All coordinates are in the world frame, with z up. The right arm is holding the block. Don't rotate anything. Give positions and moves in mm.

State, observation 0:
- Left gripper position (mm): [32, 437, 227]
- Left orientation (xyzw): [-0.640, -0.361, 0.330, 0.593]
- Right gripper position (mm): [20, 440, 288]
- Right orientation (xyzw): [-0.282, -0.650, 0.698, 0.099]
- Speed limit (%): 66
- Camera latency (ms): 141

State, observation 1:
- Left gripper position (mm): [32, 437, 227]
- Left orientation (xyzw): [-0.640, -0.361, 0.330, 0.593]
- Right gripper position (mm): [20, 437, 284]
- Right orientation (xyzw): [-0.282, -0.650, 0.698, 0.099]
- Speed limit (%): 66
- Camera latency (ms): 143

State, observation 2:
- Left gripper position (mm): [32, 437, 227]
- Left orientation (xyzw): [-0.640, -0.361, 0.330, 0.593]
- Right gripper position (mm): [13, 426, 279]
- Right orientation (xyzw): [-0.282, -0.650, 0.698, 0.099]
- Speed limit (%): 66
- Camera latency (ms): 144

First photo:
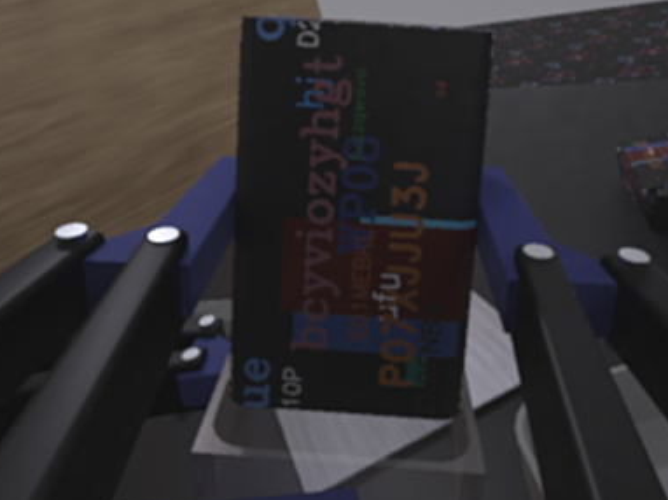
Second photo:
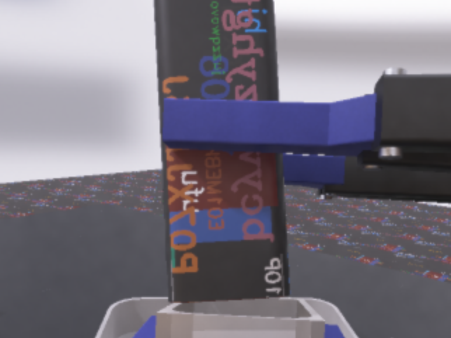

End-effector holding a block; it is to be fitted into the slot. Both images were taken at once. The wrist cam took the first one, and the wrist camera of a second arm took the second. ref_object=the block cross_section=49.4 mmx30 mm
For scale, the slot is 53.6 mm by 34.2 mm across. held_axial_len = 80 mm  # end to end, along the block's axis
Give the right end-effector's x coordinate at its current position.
13 mm
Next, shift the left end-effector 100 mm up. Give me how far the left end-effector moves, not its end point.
[0, 0, 100]
